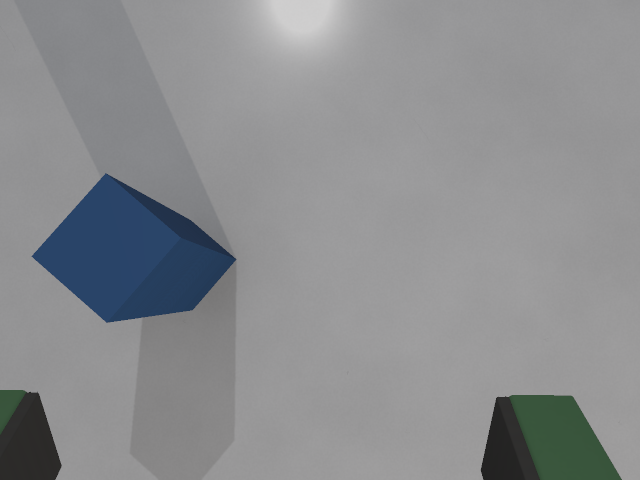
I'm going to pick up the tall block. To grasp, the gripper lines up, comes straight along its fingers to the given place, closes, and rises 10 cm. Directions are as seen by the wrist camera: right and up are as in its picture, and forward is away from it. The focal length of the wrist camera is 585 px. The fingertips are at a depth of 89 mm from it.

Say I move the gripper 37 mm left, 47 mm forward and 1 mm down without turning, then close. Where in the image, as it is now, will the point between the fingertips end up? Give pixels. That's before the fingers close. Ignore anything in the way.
(125, 368)

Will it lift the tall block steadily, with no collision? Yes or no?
No
